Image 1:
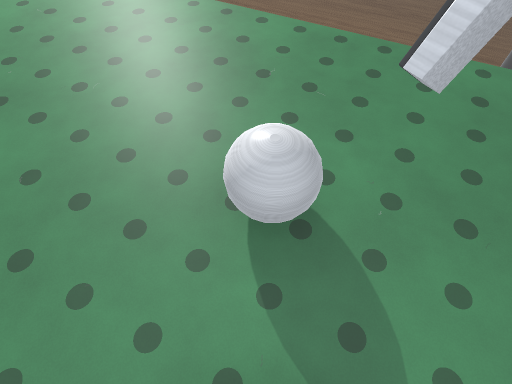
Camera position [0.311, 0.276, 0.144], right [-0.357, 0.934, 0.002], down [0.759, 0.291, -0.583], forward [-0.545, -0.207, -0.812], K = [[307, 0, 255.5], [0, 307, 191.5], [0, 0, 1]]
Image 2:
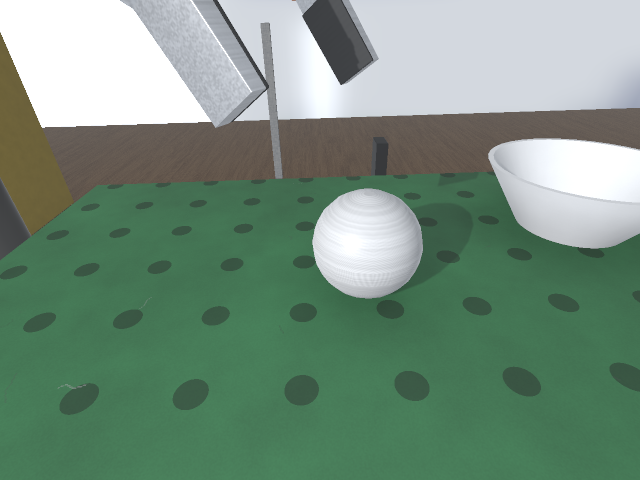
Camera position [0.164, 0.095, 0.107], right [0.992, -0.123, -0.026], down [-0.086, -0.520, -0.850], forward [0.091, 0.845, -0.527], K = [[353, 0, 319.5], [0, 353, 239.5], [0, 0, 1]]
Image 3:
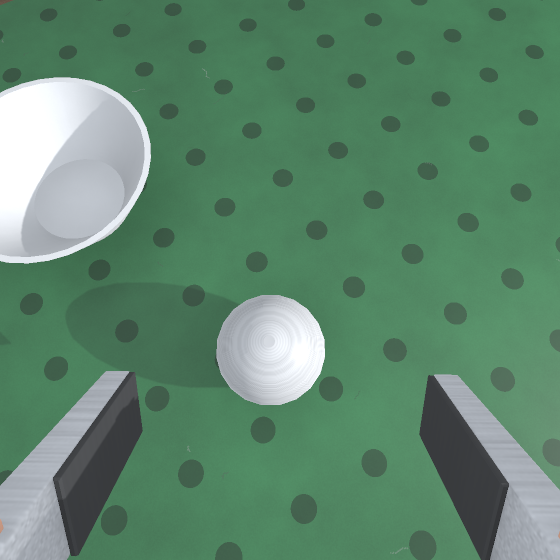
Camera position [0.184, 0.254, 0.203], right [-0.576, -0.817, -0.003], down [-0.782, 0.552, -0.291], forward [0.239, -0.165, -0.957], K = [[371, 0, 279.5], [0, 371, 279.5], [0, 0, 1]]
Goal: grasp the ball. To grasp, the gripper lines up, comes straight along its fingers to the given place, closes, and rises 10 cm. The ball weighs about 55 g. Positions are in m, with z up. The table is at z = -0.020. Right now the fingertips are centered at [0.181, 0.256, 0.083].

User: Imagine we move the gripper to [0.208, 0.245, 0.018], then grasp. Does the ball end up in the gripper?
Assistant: Yes.

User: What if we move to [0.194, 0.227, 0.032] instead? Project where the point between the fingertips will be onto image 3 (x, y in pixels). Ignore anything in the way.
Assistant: [315, 337]

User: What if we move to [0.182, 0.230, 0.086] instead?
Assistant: [349, 350]
